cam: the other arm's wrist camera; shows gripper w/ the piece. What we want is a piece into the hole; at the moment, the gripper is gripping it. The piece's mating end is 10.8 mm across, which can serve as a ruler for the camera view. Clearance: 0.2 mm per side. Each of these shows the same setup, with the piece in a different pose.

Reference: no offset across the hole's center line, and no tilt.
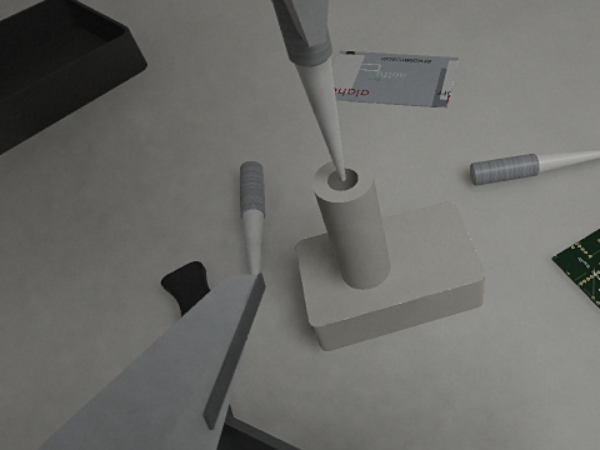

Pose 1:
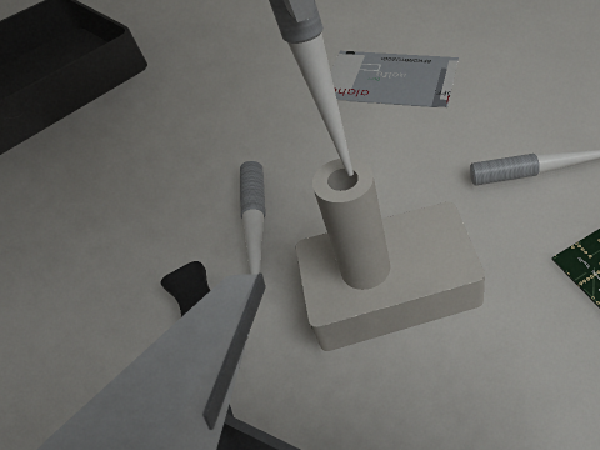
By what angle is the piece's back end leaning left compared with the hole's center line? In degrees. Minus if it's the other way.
4.3
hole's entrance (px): (342, 179)
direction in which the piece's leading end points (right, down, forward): [0.17, 0.76, 0.63]

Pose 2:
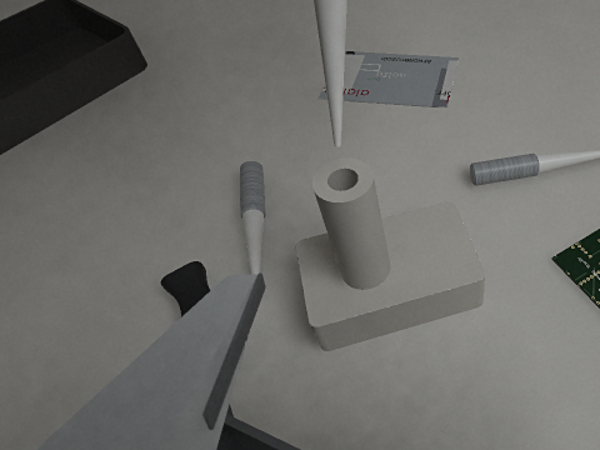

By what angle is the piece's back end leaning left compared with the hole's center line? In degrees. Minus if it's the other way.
-10.5
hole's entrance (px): (342, 179)
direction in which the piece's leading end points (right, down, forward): [-0.04, 0.88, 0.47]

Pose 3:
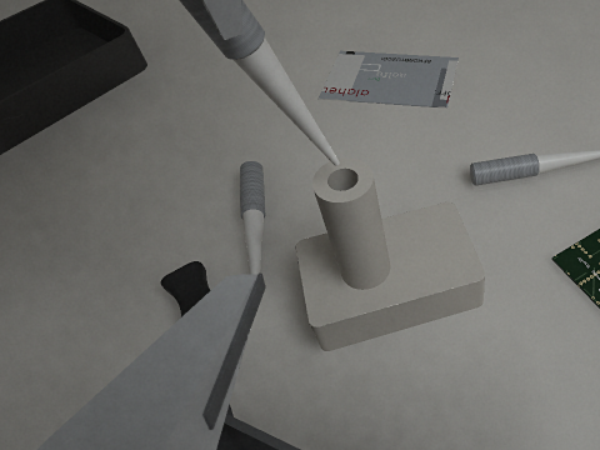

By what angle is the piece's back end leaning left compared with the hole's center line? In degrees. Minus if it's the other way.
17.5
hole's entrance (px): (342, 179)
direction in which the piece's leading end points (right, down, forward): [0.33, 0.54, 0.78]

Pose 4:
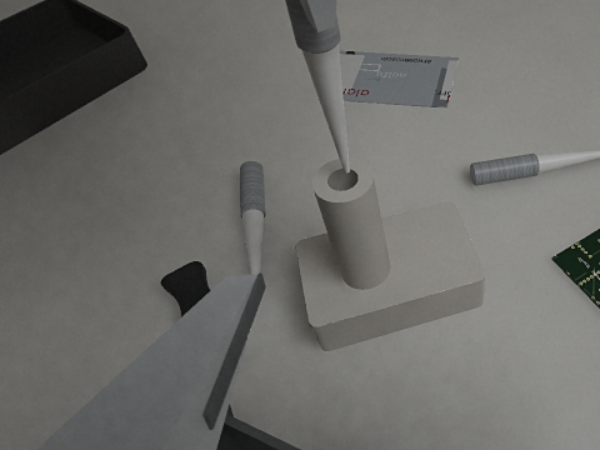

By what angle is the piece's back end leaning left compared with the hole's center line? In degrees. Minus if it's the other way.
-1.0
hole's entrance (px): (342, 179)
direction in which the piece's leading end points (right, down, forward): [0.03, 0.64, 0.77]

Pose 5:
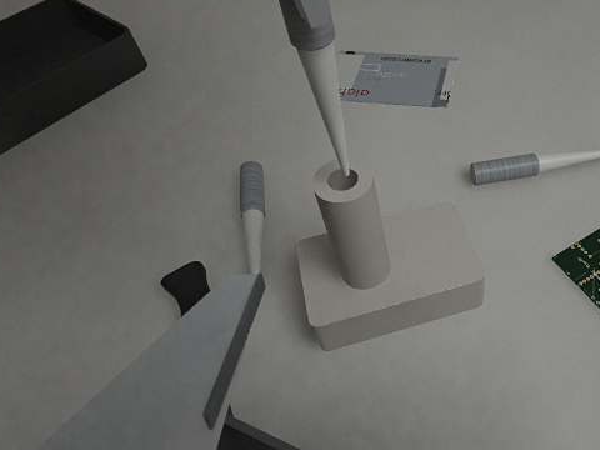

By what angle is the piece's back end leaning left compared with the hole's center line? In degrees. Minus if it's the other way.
0.0
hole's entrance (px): (342, 179)
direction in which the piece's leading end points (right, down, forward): [0.05, 0.65, 0.75]

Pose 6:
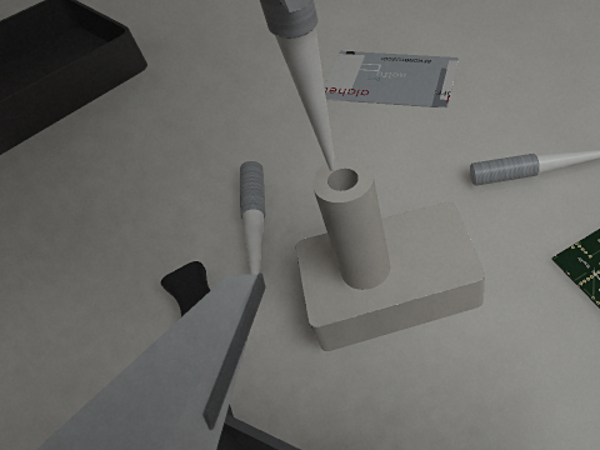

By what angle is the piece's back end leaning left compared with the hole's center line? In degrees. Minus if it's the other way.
0.0
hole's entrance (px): (342, 179)
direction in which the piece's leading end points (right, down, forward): [0.04, 0.63, 0.78]

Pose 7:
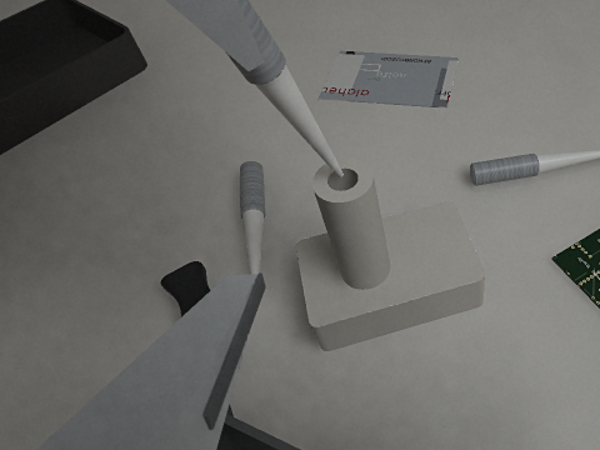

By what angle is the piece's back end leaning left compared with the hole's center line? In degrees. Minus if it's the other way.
14.2
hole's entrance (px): (342, 179)
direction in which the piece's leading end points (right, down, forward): [0.26, 0.51, 0.82]
